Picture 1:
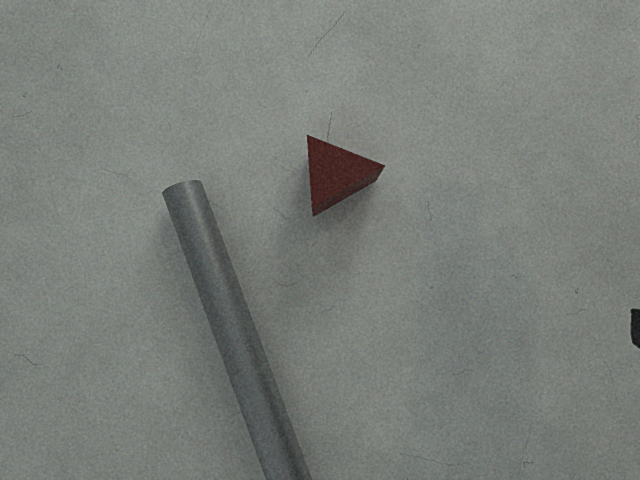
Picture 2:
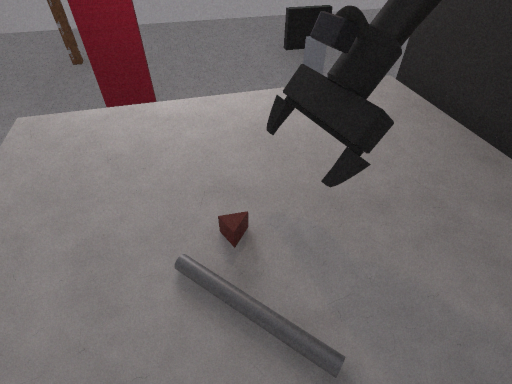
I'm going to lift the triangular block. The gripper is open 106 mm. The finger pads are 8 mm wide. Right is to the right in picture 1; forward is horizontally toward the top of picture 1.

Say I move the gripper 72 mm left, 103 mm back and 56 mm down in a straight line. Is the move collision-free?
Yes.
